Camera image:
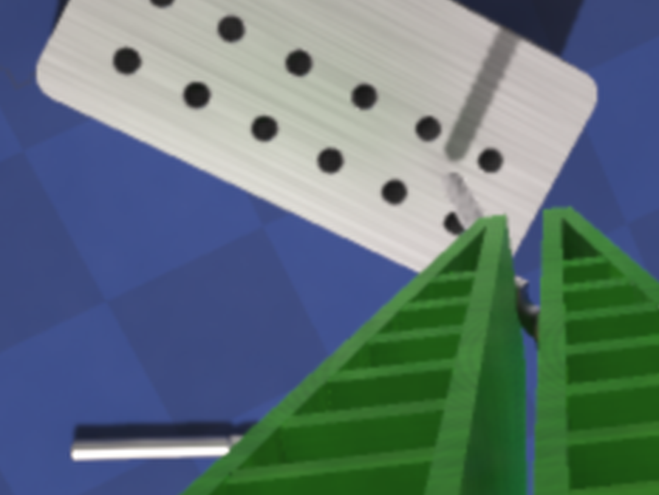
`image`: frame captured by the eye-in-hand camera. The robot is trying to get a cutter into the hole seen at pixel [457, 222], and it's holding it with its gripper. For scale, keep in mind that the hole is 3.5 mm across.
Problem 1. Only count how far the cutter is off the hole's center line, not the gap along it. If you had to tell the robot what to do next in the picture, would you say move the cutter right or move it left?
I'd say move it right.
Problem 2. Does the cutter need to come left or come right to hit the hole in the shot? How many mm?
Right, 1 mm
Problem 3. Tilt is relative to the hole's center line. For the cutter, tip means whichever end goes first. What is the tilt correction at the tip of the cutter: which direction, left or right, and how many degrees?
Right, 2°
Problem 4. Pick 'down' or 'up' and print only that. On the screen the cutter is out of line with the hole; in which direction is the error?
up
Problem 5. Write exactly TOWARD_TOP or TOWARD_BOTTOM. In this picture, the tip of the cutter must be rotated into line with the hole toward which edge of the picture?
TOWARD_BOTTOM
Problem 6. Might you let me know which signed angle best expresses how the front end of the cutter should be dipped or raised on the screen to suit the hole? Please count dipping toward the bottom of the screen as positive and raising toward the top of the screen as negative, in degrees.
+7°
